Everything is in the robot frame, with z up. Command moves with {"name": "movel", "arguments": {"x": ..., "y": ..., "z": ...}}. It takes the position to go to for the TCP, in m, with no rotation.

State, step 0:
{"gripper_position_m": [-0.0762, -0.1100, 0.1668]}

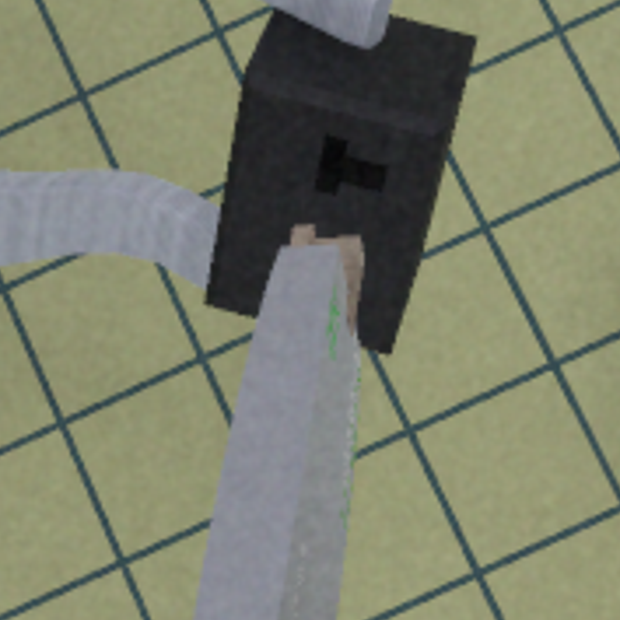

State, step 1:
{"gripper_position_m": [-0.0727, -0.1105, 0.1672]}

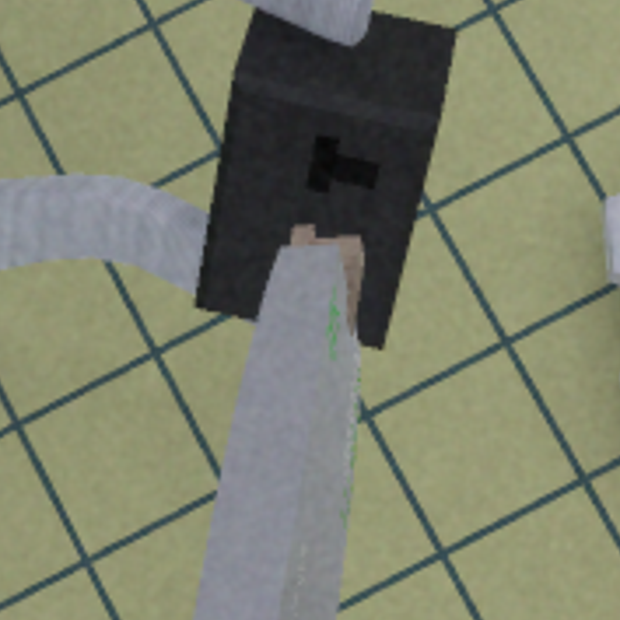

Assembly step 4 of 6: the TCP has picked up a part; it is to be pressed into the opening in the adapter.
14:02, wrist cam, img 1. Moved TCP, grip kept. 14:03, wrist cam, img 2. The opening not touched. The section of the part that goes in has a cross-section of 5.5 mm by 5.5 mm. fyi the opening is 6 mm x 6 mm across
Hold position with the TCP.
{"name": "movel", "arguments": {"x": -0.0727, "y": -0.1105, "z": 0.1672}}
